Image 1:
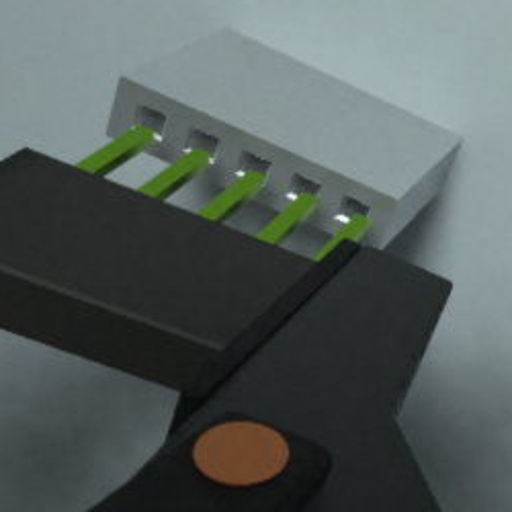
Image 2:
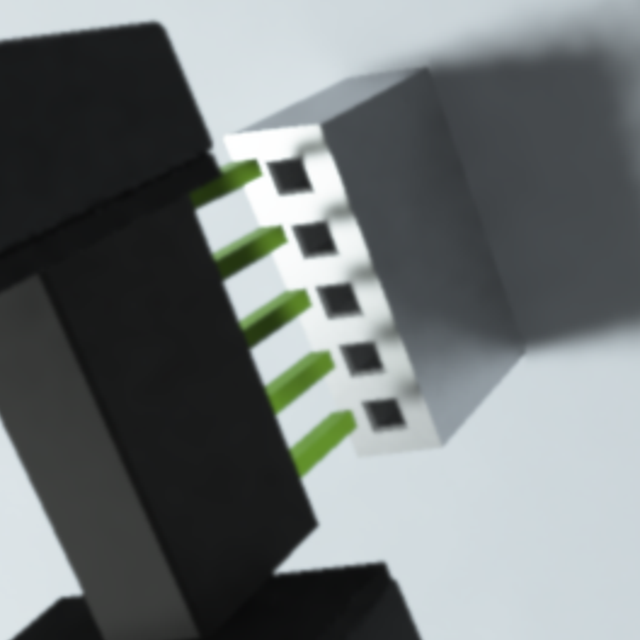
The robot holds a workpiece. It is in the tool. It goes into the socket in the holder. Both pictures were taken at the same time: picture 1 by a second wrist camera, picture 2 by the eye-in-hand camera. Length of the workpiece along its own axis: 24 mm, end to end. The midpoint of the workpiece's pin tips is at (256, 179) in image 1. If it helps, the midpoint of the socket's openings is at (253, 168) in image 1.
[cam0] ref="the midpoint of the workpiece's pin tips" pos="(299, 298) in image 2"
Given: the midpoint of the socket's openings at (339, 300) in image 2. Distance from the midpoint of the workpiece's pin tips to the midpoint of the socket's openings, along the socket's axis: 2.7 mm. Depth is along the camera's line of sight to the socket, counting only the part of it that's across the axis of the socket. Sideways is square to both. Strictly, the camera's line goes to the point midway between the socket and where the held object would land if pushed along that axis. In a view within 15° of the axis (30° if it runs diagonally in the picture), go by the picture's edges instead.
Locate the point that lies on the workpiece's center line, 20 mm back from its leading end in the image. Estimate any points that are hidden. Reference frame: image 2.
(116, 421)

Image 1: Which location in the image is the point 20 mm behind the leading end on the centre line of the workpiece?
(116, 297)

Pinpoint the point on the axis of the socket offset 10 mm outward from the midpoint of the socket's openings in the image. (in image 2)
(262, 361)

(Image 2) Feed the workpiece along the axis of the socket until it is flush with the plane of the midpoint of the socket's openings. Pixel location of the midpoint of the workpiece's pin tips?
(320, 283)

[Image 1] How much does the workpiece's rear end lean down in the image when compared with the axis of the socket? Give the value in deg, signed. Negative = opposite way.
3.5

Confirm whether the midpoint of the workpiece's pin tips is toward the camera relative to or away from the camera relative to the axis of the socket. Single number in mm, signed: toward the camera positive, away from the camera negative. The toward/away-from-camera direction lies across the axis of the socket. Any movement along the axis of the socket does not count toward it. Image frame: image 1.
1.6

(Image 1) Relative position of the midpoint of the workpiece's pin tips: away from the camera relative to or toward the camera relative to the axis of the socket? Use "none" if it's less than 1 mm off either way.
Toward

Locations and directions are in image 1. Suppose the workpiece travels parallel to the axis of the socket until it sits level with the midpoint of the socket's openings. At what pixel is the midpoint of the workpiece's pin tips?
(272, 167)

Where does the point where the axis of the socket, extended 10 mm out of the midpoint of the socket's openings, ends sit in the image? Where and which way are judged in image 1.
(187, 212)

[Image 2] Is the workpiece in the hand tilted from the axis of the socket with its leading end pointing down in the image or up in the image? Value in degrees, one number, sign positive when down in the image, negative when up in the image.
1.5

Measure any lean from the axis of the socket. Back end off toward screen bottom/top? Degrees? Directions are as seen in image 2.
Toward screen top, 1.5°
